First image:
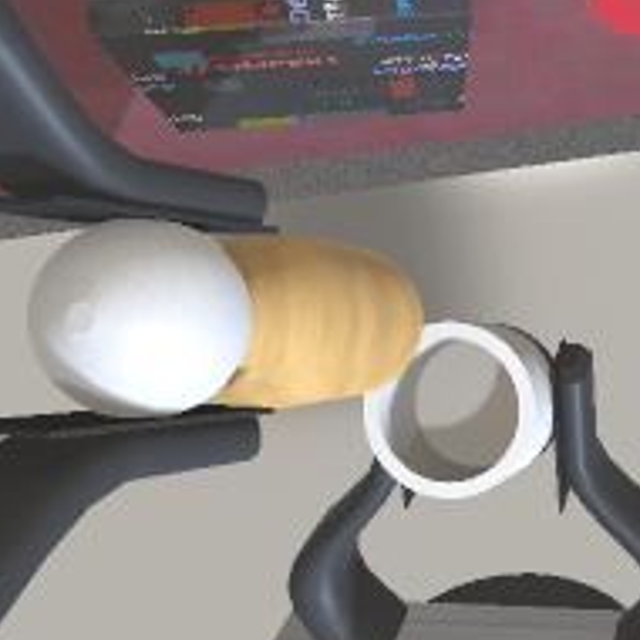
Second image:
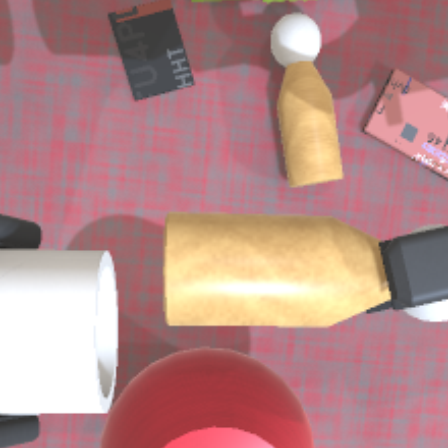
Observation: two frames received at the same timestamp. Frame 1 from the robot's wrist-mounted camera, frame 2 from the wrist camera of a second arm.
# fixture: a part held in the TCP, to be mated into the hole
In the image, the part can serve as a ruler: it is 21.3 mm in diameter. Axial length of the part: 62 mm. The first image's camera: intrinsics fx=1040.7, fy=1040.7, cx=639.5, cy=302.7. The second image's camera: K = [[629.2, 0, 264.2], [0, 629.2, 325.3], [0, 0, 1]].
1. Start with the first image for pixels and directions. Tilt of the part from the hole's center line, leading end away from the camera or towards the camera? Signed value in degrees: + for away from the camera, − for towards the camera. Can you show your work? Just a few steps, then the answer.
If it were straight, the part would be seen about 21° from end-on
It's seen about 21° from end-on
Its rear end leans 21 - 21 = 0°
So: 0

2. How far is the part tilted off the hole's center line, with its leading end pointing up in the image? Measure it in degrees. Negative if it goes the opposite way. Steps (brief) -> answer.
Leading end at (352,321)
50 mm back along its center line: (159,318)
If it were straight, that would be at (158,318)
The difference has a component of 0.4 px down in the image
At about 10.31 px/mm, that's 0.4 / 10.31 = 0.0 mm
Its rear end leans asin(0.0 / 50) = 0° that way
So: 0

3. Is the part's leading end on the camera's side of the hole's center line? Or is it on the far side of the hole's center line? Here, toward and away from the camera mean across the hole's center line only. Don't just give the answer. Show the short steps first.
The first image: leading end at (352,321), hole at (448,410)
The second image: leading end at (166,269), hole at (107,332)
Let g be the gap along the axis, d the offset away from the first image's camera, and s the offset downward in the first image
s ≈ -14.7 mm
In the first image it looks 9.9 mm out along the axis: 0.29 g + 0.95 d + 0.15 s = 9.9
In the second image it looks 10.7 mm out along the axis: 0.99 g - 0.02 d - 0.14 s = 10.7
Solving: g = 8.9 mm, d = 10.0 mm
So: far side

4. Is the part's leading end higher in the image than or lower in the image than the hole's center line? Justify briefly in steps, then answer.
Leading end at (352,321), hole at (448,410)
Gap along the axis ≈ 8.9 mm
Pushed straight in, it lands at (374,321)
Its miss has a component of 96.4 px up in the image
Scale that way ≈ 6.56 px/mm
Offset = 96.4 / 6.56 = 14.7 mm
So: higher
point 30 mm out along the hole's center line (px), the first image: (379,429)
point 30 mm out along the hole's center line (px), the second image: (286,332)
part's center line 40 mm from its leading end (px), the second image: (373,272)
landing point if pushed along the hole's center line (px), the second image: (118,268)

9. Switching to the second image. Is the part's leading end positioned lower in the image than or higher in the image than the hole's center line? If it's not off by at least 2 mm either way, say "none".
higher

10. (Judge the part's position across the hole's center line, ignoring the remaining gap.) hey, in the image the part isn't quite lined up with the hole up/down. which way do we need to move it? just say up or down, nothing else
down
